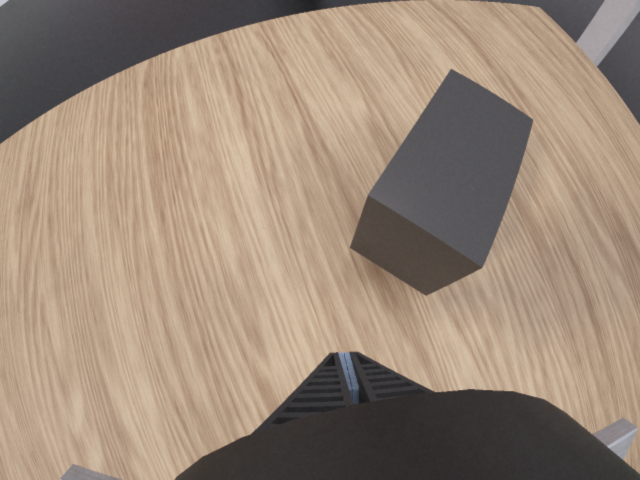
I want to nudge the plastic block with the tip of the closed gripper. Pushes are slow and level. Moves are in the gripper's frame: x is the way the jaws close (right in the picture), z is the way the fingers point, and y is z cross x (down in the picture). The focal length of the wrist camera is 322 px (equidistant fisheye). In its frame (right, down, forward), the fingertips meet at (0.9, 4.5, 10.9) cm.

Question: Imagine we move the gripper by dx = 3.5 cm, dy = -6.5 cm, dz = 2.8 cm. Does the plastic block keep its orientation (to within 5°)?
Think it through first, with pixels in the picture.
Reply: The push goes from (343, 365) to (416, 185).
In the picture, it goes mostly up.
The center of mass is at (443, 183). Projected to the push's height, it's at (464, 155).
The push's line passes left of the center of mass.
Pushing up, left of the center of mass, turns it clockwise.
Answer: No
